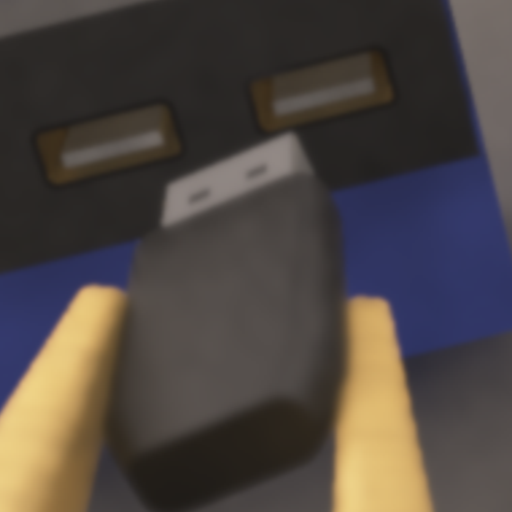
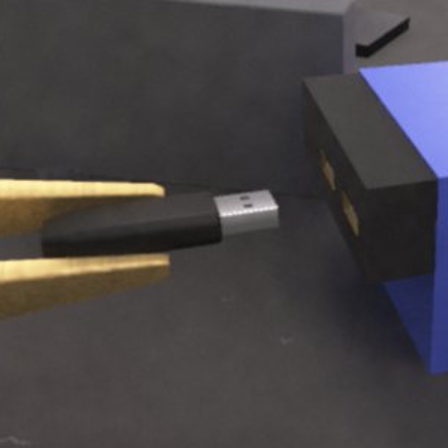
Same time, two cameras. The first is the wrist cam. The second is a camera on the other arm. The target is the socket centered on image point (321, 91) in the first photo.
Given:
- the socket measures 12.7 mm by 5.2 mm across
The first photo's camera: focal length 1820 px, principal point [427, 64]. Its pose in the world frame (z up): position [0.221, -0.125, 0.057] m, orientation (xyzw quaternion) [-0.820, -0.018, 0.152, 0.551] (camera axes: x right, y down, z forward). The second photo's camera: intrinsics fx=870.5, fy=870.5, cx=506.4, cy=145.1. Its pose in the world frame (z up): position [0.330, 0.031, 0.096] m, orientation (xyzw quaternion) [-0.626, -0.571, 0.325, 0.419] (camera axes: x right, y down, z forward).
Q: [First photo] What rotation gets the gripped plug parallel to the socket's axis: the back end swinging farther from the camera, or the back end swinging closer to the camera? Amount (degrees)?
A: 0 deg
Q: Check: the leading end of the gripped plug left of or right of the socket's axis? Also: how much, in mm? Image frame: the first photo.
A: 7.2 mm left
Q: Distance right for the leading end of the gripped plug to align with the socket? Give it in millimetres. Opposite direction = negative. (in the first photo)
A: 7.2
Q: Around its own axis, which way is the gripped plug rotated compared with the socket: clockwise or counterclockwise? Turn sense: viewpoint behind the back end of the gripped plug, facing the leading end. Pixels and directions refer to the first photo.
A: counterclockwise
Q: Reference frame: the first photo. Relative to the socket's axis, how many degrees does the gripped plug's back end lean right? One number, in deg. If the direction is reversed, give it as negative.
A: 0
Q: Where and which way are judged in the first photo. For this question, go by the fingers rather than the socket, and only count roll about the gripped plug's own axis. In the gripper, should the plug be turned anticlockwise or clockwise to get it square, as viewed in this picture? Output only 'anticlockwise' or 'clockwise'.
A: clockwise
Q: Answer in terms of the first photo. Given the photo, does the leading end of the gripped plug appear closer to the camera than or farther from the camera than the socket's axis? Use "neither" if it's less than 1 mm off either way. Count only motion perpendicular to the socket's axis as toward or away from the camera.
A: farther
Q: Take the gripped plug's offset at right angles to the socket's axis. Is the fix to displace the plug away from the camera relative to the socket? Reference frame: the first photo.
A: No
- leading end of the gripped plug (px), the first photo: [241, 179]
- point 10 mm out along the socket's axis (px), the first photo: [323, 130]
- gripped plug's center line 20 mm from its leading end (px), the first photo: [235, 283]
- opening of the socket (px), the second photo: [350, 212]
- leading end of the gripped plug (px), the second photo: [274, 207]
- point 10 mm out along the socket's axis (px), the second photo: [304, 219]
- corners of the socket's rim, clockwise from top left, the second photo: [342, 188], [358, 216], [358, 237], [343, 208]
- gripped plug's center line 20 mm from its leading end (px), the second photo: [176, 221]
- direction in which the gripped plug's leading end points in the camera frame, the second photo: [0.91, -0.12, 0.39]
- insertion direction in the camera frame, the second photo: [0.91, -0.12, 0.39]
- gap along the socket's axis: 14.9 mm
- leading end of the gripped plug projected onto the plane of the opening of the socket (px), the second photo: [341, 198]
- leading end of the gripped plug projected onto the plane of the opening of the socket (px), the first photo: [244, 117]
